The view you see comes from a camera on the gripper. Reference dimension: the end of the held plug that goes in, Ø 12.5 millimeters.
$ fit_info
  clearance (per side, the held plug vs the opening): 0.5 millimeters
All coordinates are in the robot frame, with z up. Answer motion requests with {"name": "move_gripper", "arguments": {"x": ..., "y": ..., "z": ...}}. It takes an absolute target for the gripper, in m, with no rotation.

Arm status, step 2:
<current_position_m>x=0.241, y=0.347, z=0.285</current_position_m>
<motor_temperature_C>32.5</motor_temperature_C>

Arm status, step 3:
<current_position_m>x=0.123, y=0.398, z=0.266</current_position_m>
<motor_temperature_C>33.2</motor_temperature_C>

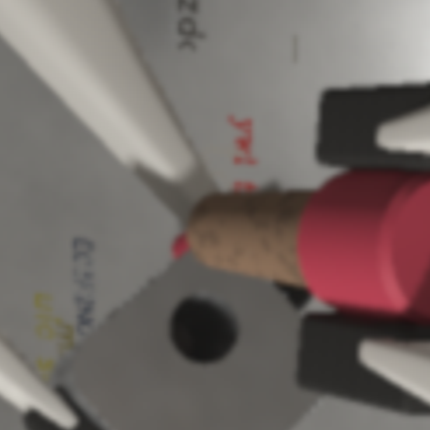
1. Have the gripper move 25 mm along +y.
{"name": "move_gripper", "arguments": {"x": 0.123, "y": 0.423, "z": 0.266}}
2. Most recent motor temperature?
33.2 C
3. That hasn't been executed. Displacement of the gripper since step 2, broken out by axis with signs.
x=-0.118, y=0.051, z=-0.019
